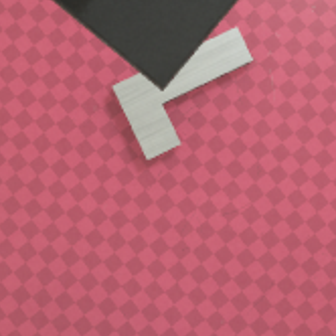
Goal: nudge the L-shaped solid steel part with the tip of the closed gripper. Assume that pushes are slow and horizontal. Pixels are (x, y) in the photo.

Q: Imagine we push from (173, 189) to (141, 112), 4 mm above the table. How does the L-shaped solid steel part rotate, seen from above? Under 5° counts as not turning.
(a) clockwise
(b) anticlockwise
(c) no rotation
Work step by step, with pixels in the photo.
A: In the photo, it goes mostly up.
The center of mass is at (175, 88).
The push's line passes left of the center of mass.
Pushing up, left of the center of mass, turns it clockwise.
Answer: a
